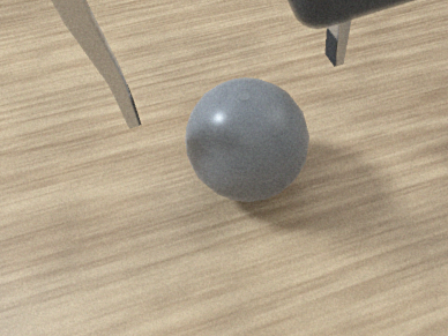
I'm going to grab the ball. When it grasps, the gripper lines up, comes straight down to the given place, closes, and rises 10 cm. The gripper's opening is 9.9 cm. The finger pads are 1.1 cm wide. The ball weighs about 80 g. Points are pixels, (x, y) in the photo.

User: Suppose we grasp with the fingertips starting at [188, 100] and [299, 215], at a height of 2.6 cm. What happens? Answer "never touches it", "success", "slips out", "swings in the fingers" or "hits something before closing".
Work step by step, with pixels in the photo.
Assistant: Way in: clear.
The fingers overlap it by 3.7 cm from their tips.
Width at the pads: 6.3 cm
Once gripped, the pads press on it about 10° from head-on.
Weight: about 80 g
Center of mass: [247, 140], 0.6 cm horizontally from the middle of where it's gripped
The pads can hold that.
Answer: success
